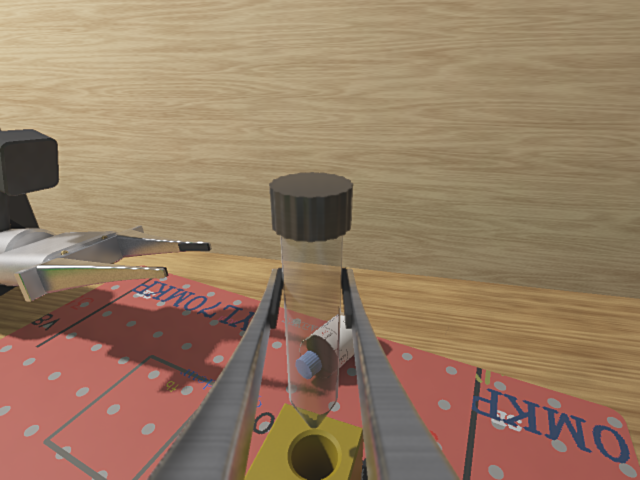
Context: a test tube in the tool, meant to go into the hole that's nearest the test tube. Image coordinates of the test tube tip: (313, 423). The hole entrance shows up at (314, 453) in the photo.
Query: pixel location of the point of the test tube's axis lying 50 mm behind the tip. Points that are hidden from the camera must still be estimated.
(313, 341)
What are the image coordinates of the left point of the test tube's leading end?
(308, 423)
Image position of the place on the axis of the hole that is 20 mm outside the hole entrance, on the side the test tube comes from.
(313, 426)
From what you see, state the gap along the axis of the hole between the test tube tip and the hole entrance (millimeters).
20.3 mm
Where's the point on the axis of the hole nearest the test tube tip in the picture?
(313, 426)
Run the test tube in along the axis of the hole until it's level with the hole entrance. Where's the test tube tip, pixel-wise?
(314, 450)
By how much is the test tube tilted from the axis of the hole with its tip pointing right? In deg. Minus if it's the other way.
-1
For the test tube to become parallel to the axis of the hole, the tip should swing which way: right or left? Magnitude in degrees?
Right, 1°
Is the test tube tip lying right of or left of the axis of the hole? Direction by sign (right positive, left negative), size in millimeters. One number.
0.1
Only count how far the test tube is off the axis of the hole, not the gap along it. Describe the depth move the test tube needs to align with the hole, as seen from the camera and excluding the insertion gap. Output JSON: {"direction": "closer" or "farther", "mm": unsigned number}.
{"direction": "closer", "mm": 1.7}
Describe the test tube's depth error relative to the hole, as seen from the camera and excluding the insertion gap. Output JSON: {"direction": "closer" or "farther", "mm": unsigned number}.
{"direction": "farther", "mm": 1.7}
